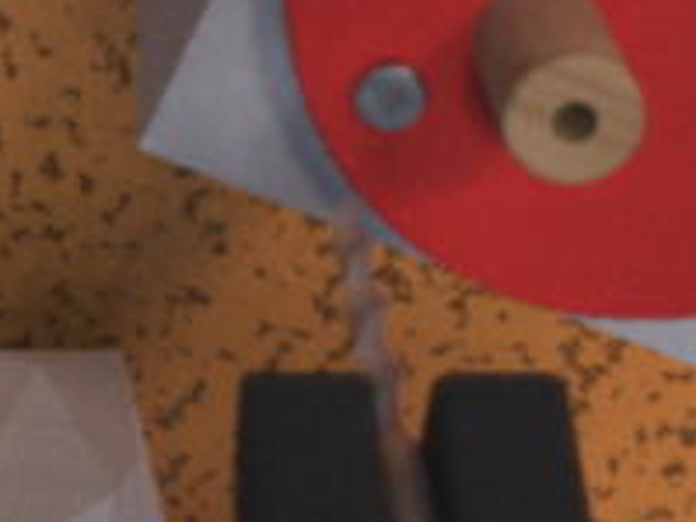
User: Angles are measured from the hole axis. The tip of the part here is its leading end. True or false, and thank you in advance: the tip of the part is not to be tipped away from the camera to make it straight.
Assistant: True
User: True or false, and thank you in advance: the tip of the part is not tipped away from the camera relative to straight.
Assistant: False
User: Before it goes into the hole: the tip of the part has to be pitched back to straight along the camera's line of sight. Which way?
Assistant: Toward the lens
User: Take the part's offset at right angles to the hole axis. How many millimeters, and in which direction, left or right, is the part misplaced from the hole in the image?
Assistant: 19 mm, left
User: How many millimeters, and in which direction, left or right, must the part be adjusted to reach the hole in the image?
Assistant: 19 mm, right
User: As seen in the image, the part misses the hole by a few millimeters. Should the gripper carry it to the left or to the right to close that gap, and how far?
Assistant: To the right, 19 mm
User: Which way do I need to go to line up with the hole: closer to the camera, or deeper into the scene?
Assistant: Deeper into the scene.
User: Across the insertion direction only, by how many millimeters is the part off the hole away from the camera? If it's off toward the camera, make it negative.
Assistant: -7 mm
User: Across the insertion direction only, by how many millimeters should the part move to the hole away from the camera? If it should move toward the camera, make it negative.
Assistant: +7 mm
